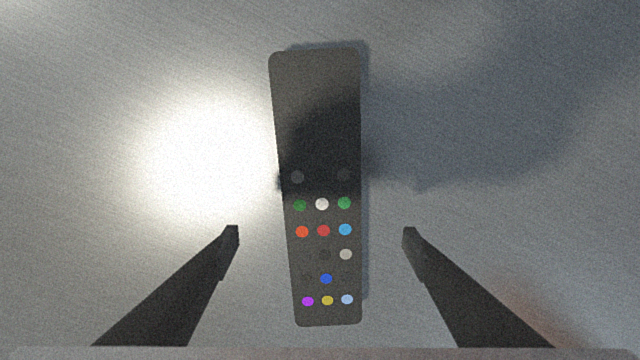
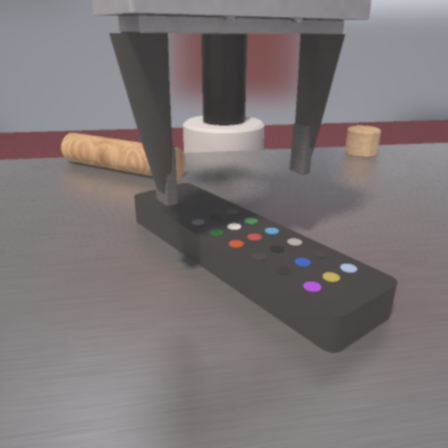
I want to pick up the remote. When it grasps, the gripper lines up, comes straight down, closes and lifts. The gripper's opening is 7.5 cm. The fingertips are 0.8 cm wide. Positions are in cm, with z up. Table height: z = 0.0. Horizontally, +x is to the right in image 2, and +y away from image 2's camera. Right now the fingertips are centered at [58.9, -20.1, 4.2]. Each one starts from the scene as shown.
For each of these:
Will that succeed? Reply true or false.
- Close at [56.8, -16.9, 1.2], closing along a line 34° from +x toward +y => true
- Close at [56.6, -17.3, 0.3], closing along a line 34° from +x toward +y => true
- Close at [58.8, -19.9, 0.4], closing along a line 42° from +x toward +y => true
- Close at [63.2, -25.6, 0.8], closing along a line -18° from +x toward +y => false
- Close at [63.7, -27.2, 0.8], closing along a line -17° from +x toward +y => false
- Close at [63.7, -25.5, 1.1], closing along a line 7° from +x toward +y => false
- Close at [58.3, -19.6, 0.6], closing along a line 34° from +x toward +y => true
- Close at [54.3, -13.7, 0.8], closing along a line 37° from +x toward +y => true
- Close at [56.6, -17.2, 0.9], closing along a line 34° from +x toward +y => true
